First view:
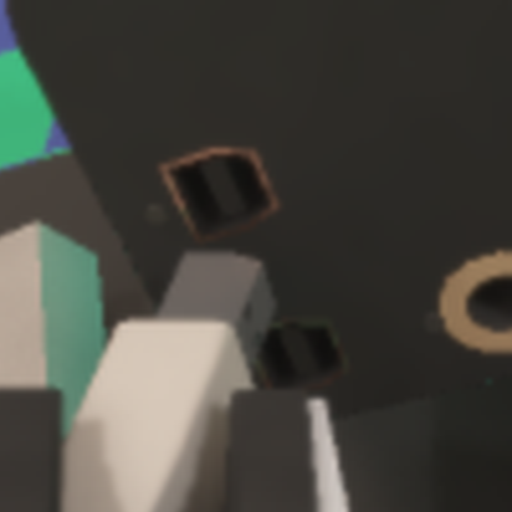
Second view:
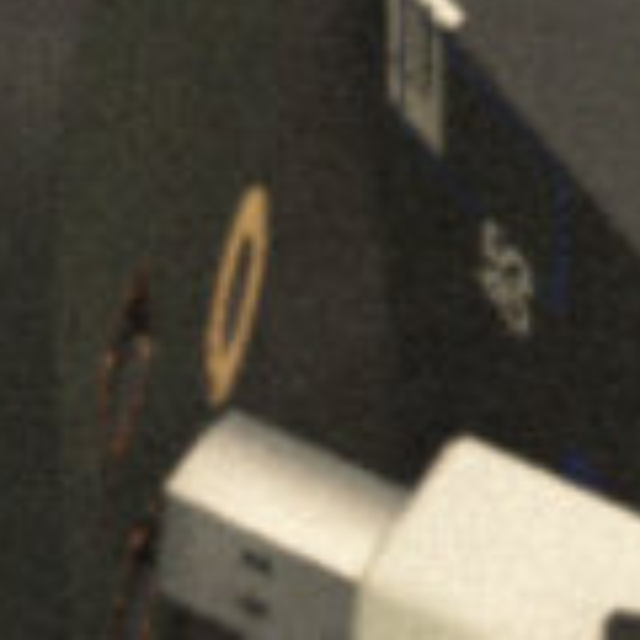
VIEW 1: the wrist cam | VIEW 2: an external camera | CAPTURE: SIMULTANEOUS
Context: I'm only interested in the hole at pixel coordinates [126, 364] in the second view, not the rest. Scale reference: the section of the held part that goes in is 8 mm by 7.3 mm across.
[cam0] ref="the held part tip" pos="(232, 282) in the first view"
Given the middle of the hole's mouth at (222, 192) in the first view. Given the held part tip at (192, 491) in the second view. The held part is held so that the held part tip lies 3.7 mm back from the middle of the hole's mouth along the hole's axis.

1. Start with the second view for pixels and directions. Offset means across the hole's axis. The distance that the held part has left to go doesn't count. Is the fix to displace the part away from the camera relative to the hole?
No
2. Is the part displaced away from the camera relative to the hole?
Yes
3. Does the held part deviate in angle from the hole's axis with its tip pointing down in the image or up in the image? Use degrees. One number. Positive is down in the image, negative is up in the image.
-12
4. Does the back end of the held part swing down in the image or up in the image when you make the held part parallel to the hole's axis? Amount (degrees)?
up, 12 degrees
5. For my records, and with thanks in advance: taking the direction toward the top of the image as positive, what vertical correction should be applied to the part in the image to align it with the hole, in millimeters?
+5.5 mm
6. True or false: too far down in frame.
True
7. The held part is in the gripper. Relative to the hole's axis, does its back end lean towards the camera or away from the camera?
towards
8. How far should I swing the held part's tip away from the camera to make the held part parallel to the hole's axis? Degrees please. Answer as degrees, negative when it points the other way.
-7
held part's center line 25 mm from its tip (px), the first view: (150, 481)
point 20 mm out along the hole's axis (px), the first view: (206, 332)
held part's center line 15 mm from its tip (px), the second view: (449, 613)
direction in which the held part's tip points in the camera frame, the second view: [-0.87, -0.35, 0.34]
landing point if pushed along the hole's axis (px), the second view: (122, 475)
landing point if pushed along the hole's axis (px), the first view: (235, 258)
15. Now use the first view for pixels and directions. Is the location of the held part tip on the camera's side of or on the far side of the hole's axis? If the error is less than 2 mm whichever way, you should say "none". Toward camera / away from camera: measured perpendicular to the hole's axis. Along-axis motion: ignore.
far side
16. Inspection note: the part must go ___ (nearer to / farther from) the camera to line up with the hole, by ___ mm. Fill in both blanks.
Nearer to, 7.5 mm
